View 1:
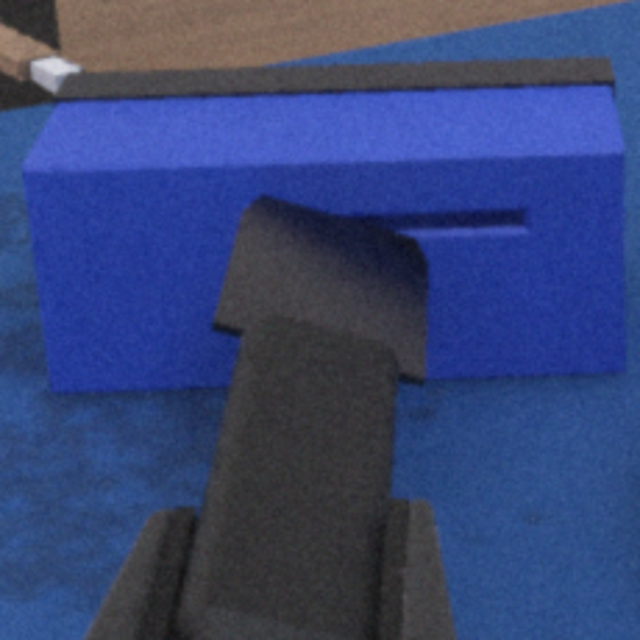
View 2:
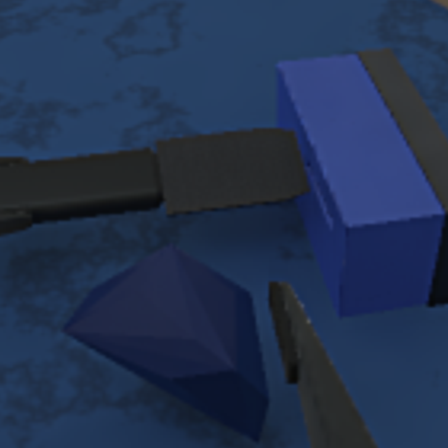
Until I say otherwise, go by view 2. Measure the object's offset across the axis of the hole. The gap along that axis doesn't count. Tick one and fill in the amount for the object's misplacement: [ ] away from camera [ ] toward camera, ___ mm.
Away from camera, 7.7 mm
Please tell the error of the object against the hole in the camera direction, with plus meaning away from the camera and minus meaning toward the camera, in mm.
+7.7 mm
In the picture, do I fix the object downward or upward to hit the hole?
Fix it downward in the picture.
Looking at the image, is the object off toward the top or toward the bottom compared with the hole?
It's off toward the top of the image.
